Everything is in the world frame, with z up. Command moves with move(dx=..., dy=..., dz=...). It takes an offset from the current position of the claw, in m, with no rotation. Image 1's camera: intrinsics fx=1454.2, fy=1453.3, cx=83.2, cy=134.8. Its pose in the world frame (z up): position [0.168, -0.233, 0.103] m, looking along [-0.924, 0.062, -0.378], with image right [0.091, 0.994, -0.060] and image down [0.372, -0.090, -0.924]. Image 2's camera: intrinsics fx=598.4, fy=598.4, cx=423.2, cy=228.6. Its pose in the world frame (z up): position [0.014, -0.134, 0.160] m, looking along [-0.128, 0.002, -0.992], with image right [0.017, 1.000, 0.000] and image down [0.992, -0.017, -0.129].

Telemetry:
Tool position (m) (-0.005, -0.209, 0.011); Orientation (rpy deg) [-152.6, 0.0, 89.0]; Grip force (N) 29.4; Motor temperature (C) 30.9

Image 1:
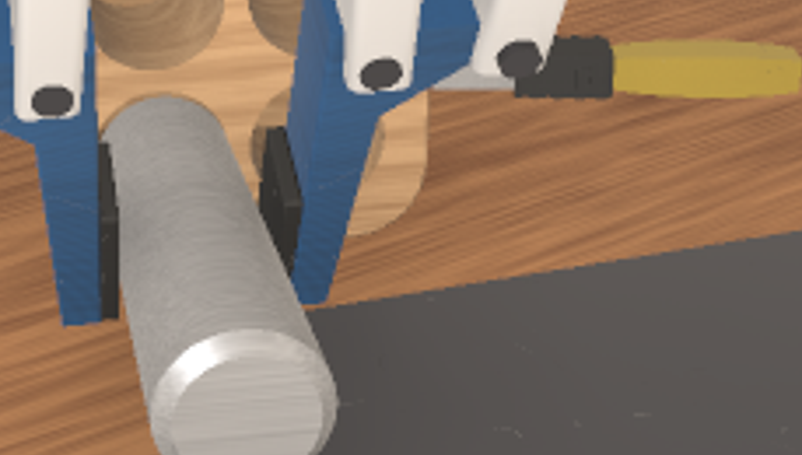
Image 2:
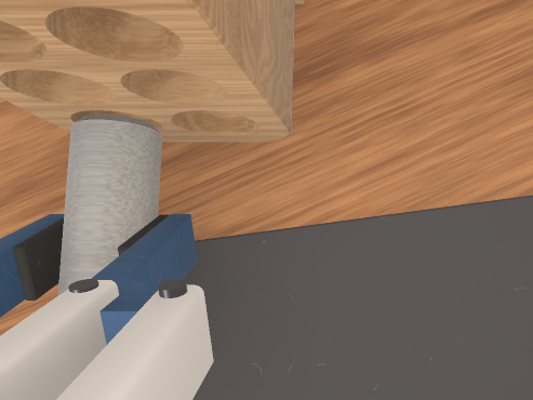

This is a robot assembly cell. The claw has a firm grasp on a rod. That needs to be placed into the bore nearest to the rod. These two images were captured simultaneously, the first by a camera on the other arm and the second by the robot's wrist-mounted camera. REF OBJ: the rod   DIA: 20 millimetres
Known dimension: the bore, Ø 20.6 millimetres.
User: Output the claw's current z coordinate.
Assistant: 0.011 m
